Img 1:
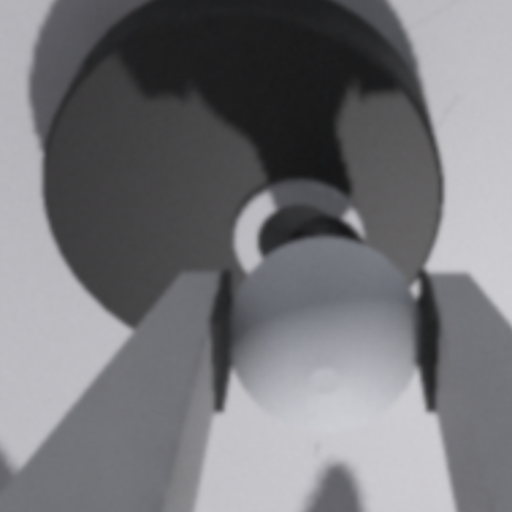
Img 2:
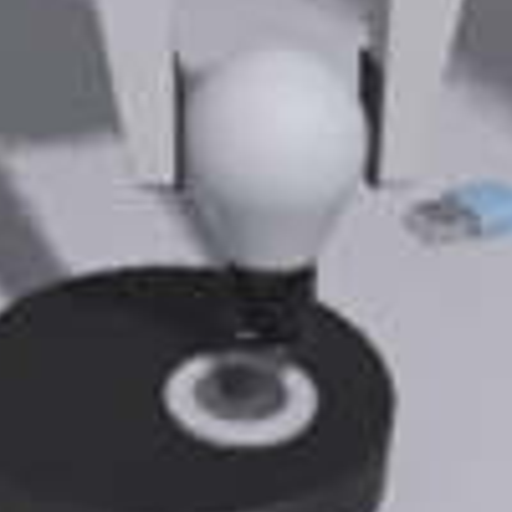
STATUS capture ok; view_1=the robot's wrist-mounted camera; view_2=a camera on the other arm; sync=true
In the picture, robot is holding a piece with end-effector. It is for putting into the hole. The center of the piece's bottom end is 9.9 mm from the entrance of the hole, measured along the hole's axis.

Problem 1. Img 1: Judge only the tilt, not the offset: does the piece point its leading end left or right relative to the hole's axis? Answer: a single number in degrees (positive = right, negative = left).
1

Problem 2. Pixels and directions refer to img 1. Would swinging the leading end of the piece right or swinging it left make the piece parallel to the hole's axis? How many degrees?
1° left

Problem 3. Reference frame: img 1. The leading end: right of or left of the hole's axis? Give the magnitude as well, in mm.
5.3 mm right

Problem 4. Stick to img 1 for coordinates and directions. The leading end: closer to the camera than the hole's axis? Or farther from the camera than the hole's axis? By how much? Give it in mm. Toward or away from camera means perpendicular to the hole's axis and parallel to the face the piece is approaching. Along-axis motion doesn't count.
3.2 mm closer

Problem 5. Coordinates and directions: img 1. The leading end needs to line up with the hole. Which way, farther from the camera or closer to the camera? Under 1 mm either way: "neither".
farther

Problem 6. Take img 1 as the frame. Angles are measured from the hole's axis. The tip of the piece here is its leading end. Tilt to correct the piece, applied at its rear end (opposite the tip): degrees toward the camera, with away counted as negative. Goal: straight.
-10°

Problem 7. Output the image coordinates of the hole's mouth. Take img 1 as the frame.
[299, 241]

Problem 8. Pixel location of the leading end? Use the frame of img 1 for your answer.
[325, 253]

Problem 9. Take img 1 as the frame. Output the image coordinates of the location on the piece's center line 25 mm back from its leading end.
[325, 304]

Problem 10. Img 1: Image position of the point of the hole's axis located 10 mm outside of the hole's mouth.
[298, 267]

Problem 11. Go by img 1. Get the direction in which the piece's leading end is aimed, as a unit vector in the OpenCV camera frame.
[0.00, -0.39, 0.92]

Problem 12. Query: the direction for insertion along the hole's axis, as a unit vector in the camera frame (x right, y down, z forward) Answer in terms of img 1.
[-0.01, -0.54, 0.84]

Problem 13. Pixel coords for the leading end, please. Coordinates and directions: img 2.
[270, 338]

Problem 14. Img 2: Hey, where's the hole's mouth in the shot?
[241, 393]

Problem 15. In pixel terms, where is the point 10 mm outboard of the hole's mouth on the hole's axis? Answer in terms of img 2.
[243, 348]

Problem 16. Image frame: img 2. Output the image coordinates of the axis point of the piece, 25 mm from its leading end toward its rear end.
[272, 208]

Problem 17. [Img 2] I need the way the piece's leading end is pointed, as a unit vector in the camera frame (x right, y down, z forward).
[-0.05, 0.87, 0.49]

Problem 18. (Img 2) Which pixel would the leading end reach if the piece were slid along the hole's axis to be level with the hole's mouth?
[267, 382]

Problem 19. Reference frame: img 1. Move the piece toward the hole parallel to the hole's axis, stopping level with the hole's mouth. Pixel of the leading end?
[324, 228]

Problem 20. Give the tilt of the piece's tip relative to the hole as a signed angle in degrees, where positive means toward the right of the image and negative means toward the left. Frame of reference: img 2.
+2°

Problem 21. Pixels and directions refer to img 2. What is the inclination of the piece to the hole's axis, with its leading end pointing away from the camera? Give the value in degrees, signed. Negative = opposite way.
-10

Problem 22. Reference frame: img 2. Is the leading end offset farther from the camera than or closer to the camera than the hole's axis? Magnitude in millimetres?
3.9 mm farther
